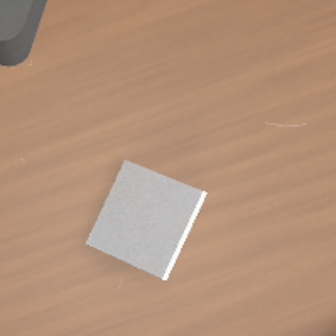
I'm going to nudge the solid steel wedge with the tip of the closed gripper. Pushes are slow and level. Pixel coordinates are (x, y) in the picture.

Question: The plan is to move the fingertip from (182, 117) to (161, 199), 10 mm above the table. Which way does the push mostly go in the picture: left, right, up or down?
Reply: down

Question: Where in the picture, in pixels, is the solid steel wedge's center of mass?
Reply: (154, 223)

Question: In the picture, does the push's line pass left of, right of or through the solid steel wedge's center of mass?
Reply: Through it

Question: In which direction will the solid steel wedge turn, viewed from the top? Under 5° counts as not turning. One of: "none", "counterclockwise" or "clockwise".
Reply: none
